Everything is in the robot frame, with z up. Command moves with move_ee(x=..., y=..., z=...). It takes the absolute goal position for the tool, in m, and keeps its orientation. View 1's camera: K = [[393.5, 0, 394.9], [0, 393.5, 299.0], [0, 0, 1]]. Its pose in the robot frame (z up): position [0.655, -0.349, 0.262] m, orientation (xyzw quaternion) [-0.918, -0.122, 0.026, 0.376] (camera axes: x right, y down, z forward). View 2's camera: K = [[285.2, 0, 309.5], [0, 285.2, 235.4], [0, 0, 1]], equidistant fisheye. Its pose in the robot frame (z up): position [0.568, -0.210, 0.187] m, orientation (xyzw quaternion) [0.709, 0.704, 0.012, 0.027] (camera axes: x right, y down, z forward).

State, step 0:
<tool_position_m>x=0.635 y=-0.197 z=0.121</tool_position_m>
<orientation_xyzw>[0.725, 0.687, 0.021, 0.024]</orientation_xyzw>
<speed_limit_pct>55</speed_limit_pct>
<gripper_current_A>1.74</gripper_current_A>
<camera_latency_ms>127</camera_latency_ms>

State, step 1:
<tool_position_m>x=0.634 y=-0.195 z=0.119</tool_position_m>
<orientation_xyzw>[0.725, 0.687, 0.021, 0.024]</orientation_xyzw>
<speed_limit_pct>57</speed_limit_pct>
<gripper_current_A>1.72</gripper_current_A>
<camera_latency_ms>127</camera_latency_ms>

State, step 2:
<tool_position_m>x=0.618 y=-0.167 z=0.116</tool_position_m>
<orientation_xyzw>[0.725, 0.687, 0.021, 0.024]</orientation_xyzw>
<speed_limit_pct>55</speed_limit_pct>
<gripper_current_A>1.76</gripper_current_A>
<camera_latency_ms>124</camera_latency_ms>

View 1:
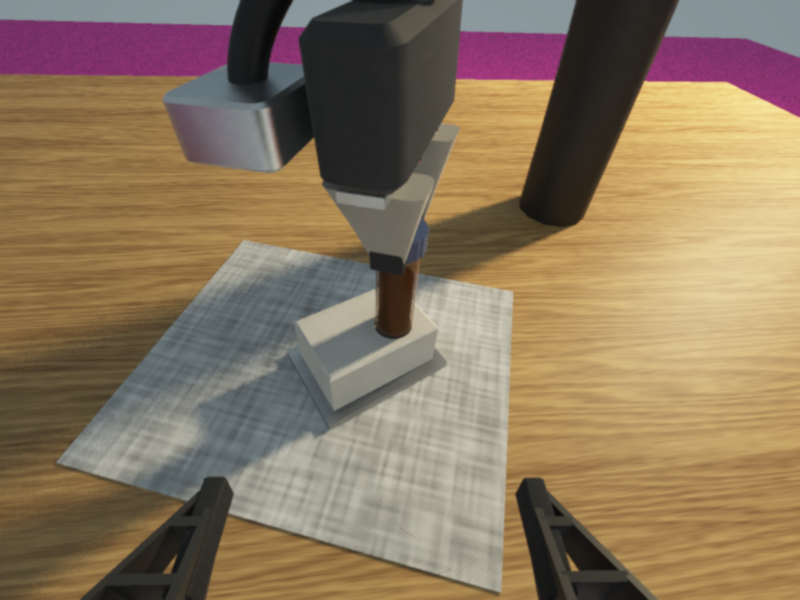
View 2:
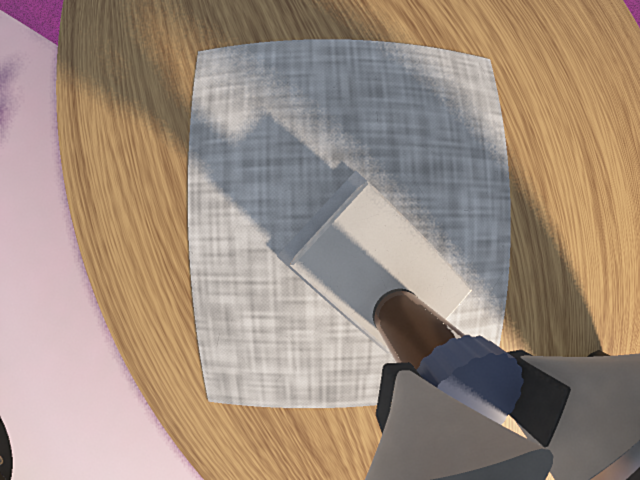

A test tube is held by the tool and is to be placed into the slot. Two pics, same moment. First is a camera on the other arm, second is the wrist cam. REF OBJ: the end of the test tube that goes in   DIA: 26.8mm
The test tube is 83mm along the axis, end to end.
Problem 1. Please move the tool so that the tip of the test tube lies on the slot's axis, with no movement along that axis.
move_ee(x=0.618, y=-0.167, z=0.116)
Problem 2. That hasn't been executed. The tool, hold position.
move_ee(x=0.618, y=-0.167, z=0.116)
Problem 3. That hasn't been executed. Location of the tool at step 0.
x=0.635 y=-0.197 z=0.121
